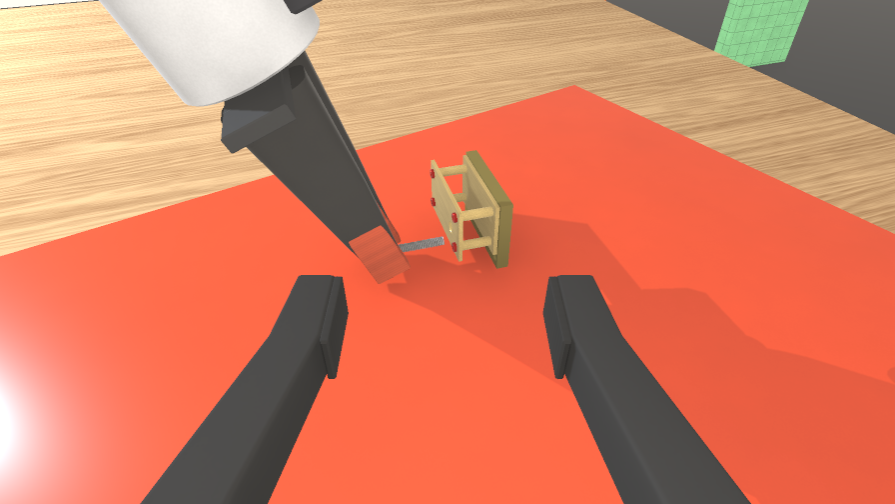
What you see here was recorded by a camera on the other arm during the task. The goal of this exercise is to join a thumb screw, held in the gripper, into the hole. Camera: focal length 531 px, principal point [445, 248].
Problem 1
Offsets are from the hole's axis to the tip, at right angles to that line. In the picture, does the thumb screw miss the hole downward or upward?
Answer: It misses downward in the picture.
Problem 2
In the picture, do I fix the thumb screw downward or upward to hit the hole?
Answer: Fix it upward in the picture.
